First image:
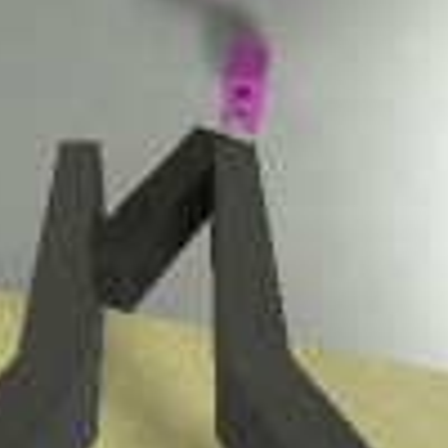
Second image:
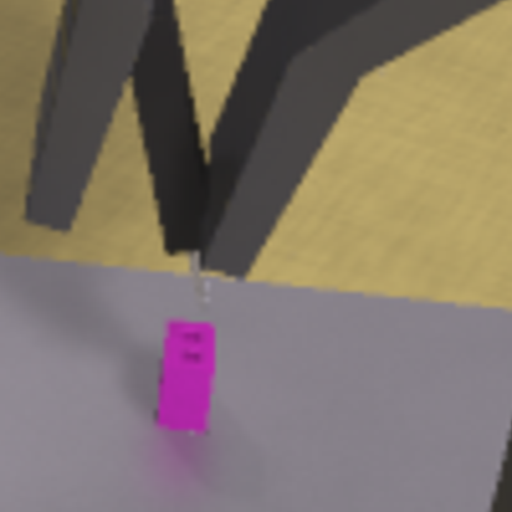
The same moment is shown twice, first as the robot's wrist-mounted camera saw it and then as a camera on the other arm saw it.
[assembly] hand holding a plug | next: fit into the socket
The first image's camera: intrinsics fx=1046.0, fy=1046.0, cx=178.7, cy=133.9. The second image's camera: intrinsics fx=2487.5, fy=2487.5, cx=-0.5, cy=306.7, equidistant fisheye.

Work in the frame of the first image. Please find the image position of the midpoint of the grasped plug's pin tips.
[239, 130]
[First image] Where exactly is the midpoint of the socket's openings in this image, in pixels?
[240, 105]
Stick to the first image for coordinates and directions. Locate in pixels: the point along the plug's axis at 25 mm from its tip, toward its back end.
[133, 249]
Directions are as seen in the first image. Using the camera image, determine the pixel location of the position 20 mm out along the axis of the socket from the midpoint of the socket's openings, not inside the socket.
[211, 214]
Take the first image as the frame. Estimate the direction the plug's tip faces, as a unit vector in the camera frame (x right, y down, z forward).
[0.46, -0.47, 0.75]
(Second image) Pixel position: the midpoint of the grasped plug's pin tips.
[204, 300]
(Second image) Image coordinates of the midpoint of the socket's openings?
[190, 344]
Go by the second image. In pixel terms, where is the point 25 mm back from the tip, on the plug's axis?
[155, 52]
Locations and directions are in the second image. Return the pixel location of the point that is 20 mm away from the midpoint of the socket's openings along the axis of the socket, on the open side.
[215, 157]
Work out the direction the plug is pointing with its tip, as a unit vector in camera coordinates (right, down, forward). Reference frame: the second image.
[0.21, 0.87, 0.44]
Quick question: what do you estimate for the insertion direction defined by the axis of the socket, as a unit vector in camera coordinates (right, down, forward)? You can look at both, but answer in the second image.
[-0.07, 0.84, 0.53]
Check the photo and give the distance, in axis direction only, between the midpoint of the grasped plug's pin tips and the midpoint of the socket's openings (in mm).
5 mm
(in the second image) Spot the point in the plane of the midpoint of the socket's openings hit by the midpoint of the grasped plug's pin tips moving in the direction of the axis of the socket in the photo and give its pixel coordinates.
[198, 345]
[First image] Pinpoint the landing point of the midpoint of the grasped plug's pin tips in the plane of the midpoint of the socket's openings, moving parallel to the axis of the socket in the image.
[246, 106]
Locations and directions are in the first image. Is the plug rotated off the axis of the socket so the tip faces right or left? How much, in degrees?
Right, 17 degrees
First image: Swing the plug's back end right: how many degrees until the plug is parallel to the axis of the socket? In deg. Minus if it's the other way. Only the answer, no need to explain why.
17
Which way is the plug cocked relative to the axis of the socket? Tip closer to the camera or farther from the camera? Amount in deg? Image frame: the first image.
Farther, 2 degrees
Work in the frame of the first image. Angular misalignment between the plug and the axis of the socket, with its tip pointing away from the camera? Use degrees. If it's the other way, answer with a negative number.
2
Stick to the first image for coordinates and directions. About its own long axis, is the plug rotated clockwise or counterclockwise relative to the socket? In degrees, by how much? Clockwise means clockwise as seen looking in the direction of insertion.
Hard to tell from this view: somewhere between 12 degrees clockwise and 23 degrees counterclockwise. I'd look again from closer, or from another side.
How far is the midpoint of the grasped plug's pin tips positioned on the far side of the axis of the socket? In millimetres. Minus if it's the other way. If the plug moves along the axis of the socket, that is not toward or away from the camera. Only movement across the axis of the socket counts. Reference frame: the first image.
0
